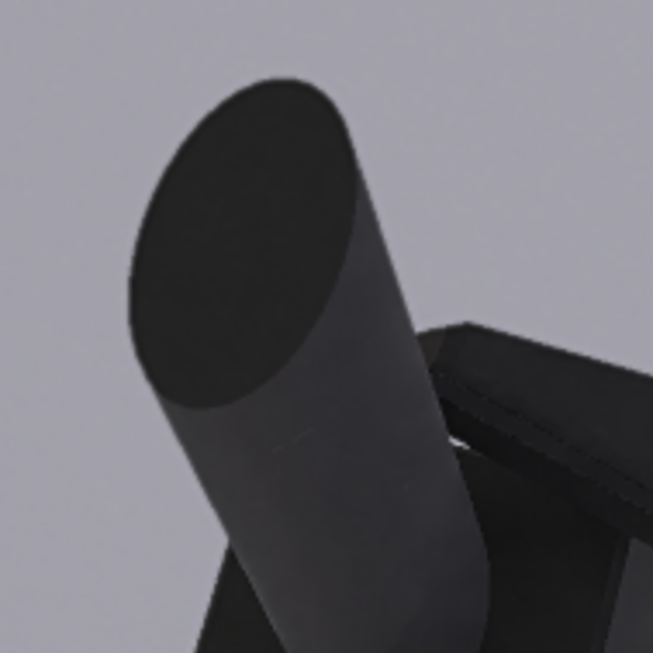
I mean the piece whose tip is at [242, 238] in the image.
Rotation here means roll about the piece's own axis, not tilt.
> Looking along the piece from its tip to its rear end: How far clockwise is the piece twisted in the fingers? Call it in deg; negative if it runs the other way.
-9
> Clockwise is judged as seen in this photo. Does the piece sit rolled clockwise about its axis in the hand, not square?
no
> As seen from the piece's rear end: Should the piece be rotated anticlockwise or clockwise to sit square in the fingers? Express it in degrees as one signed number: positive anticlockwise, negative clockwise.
9
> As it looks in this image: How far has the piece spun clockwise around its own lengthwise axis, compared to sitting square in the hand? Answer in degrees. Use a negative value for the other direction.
-9
